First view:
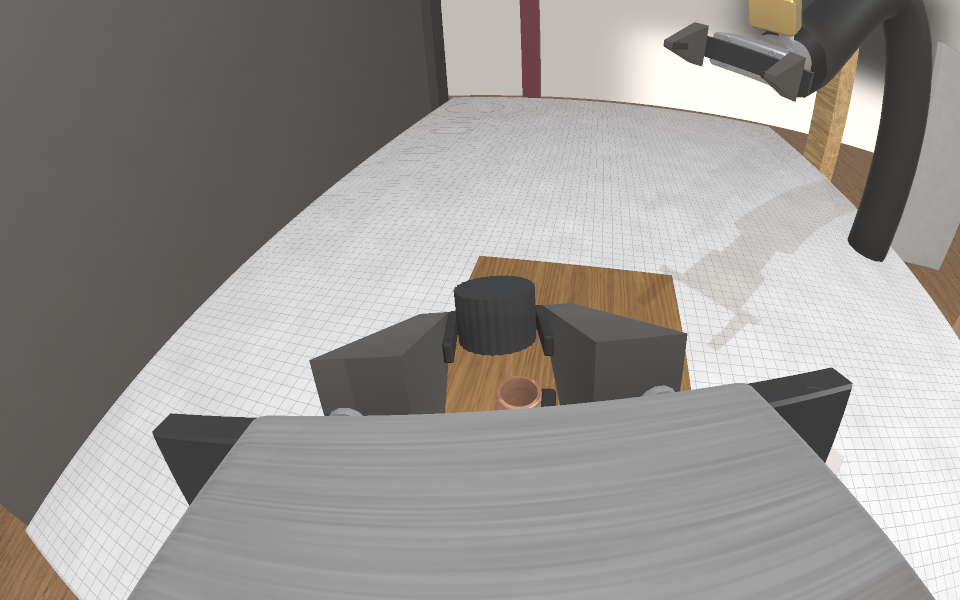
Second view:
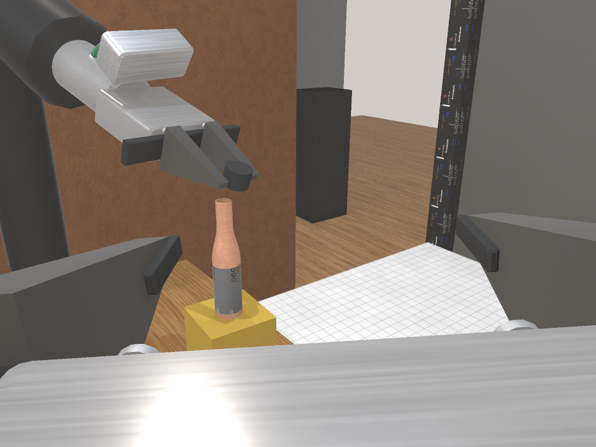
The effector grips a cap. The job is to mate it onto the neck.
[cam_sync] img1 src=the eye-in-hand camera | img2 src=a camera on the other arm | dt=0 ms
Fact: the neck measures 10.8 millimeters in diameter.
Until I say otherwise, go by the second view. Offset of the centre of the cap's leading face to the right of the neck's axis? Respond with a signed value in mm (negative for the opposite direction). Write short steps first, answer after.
Leading end at (235, 184), neck at (223, 200)
Gap along the axis ≈ 11.3 mm
Pushed straight on, it lands at (235, 200)
Its miss has a component of 12.3 px right
Scale that way ≈ 1.54 px/mm
Offset = 12.3 / 1.54 = 8.0 mm
=> 8.0

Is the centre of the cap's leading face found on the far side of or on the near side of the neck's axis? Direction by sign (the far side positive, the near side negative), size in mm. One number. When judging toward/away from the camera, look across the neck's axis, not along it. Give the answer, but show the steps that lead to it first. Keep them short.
The second view: leading end at (235, 184), neck at (223, 200)
The first view: leading end at (497, 338), neck at (519, 391)
Let g be the gap along the axis, d the offset away from the second view's camera, and s the offset to the right in the second view
s ≈ 8.0 mm
In the second view it looks 10.1 mm out along the axis: 0.95 g + 0.31 d = 10.1
In the first view it looks 12.2 mm out along the axis: 0.64 g - 0.61 d + 0.48 s = 12.2
Solving: g = 11.3 mm, d = -1.9 mm
=> -1.9

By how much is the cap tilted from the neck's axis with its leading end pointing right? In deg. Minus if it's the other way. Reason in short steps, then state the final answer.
Leading end at (235, 184)
10 mm back along its center line: (238, 170)
If it were straight, that would be at (234, 169)
The difference has a component of 3.9 px right
At about 1.58 px/mm, that's 3.9 / 1.58 = 2.5 mm
Its rear end leans asin(2.5 / 10) = 14° that way, so its leading end points left
=> -14

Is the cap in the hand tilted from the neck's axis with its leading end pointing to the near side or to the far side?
far side
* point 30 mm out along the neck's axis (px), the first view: (520, 290)
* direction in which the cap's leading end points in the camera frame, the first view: [0.08, 0.94, 0.33]
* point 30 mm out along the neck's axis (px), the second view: (221, 155)
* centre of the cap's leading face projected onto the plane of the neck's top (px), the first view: (498, 371)
